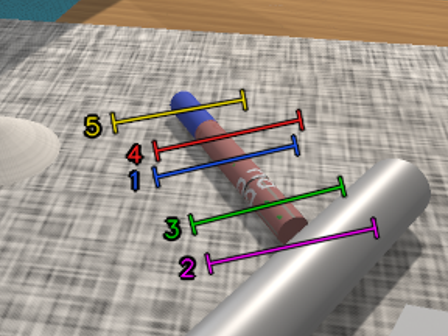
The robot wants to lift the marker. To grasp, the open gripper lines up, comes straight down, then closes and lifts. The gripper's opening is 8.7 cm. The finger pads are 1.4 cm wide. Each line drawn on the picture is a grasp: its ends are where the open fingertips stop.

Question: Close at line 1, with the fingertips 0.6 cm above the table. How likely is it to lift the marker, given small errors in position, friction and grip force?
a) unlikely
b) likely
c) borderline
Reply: b
